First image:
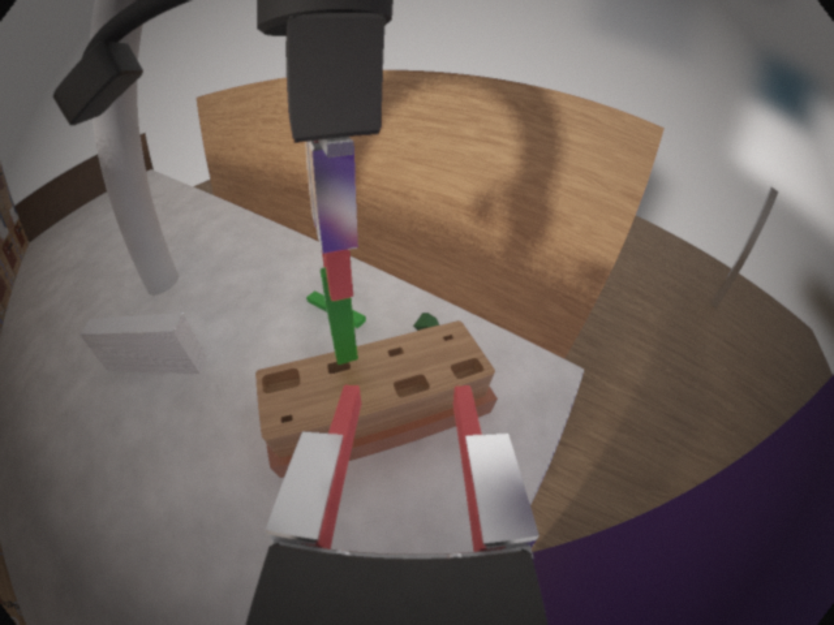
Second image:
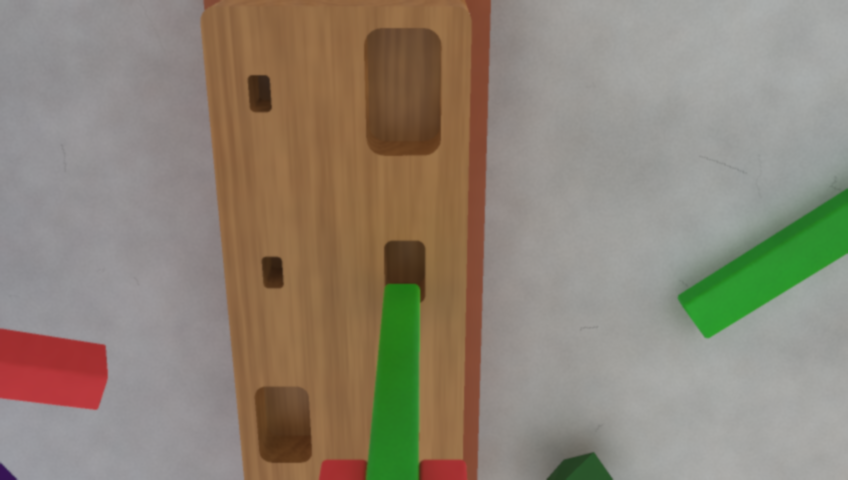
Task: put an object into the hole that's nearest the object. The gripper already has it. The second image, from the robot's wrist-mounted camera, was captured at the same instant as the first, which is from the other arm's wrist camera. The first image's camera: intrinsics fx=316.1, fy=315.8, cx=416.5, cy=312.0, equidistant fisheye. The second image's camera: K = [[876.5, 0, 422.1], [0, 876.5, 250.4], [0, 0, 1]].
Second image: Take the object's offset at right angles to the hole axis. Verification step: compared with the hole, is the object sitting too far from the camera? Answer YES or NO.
YES
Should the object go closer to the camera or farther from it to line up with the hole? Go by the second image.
Closer
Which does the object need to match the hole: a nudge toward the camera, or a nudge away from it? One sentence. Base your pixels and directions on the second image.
It needs a nudge toward the camera.
